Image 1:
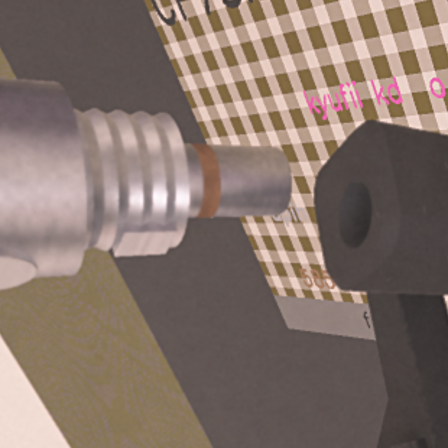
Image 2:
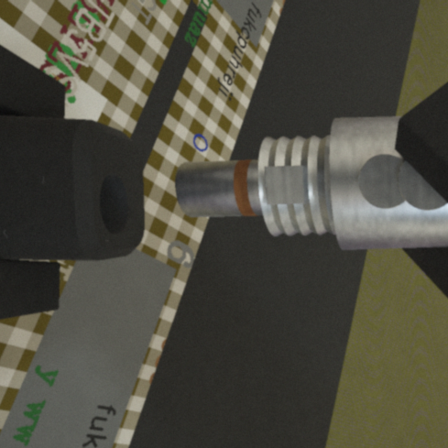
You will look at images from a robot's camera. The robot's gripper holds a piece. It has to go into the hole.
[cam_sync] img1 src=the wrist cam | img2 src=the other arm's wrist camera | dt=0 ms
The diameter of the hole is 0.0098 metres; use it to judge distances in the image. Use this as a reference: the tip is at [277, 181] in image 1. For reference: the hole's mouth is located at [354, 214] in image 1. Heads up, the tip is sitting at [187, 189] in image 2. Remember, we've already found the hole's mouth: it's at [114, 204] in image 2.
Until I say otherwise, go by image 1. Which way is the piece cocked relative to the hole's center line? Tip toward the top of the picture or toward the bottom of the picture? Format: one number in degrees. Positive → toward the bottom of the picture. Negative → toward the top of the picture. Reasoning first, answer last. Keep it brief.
Tip at [277, 181]
30 mm back along its center line: [29, 180]
If it were straight, that would be at [28, 148]
The difference has a component of 31.5 px toward the bottom of the picture
At about 8.68 px/mm, that's 31.5 / 8.68 = 3.6 mm
Its rear end leans asin(3.6 / 30) = 7° that way, so its tip points toward the top of the picture
Answer: -7

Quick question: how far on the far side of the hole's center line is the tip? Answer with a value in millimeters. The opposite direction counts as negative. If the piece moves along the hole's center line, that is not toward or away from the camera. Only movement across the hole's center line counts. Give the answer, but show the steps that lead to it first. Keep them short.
Image 1: tip at [277, 181], hole at [354, 214]
Image 2: tip at [187, 189], hole at [114, 204]
Let g be the gap along the axis, d the offset away from image 1's camera, and s the offset downward in image 1
s ≈ -3.4 mm
In image 1 it looks 10.9 mm out along the axis: 0.88 g + 0.47 d + 0.01 s = 10.9
In image 2 it looks -2.8 mm across the axis (down is positive): -0.85 d - 0.53 s = -2.8
Solving: g = 9.5 mm, d = 5.4 mm
Answer: +5.4
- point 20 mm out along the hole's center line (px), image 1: [213, 199]
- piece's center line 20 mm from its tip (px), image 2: [302, 186]
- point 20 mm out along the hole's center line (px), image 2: [243, 207]
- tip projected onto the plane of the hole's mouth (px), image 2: [129, 188]
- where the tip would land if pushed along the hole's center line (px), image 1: [339, 189]

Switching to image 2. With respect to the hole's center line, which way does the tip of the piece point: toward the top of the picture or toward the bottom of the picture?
down

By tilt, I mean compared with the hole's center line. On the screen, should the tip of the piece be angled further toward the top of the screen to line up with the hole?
Yes
